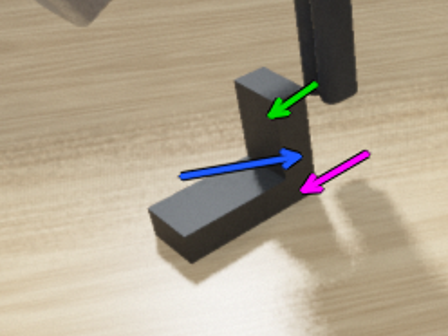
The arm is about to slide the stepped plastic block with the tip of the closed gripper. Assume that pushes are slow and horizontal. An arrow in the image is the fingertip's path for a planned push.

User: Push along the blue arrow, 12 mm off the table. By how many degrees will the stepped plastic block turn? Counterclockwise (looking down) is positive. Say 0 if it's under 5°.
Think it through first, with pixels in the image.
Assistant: The push goes from (182, 176) to (298, 156).
In the image, it goes mostly right.
The center of mass is at (250, 170). Projected to the push's height, it's at (253, 183).
The push's line passes above the center of mass.
Pushing right, above the center of mass, turns it clockwise.
Answer: -16
